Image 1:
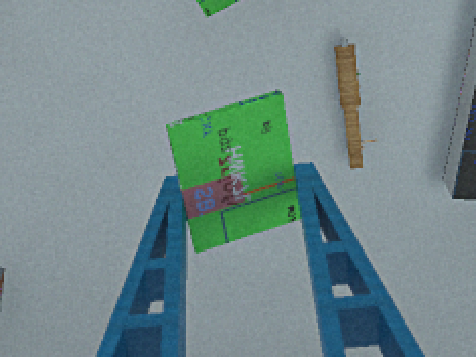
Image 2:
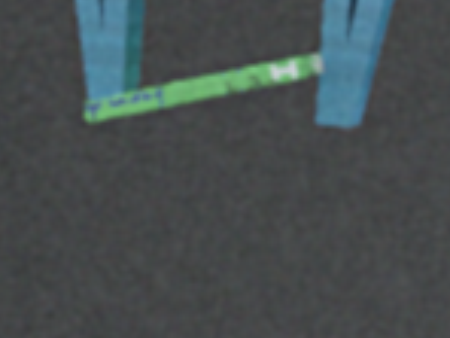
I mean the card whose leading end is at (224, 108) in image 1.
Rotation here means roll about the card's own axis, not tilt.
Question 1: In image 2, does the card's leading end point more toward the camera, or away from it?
Toward
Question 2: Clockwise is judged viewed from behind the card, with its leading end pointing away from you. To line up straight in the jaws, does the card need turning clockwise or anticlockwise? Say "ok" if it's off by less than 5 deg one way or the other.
Anticlockwise
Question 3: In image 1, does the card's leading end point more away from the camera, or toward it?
Toward
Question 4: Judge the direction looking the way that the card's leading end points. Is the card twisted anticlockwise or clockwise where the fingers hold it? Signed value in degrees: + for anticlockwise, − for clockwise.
-16
